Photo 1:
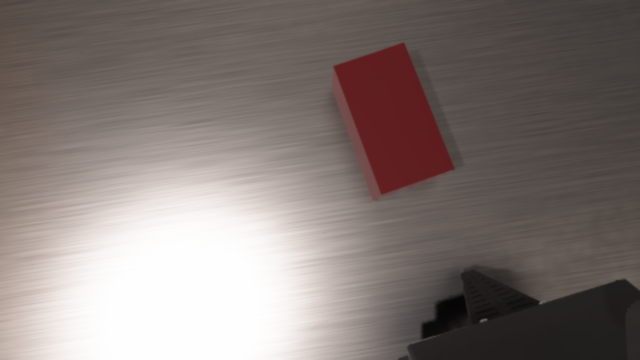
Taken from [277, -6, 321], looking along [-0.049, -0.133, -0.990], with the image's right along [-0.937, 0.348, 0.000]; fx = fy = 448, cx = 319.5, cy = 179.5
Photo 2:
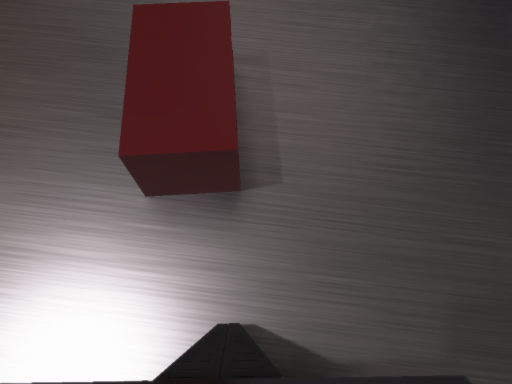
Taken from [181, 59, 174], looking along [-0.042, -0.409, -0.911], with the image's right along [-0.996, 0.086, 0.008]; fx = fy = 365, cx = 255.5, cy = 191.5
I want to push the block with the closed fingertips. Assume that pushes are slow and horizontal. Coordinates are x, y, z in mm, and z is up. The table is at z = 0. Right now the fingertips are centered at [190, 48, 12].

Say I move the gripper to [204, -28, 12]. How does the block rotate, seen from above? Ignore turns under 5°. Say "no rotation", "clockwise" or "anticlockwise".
no rotation
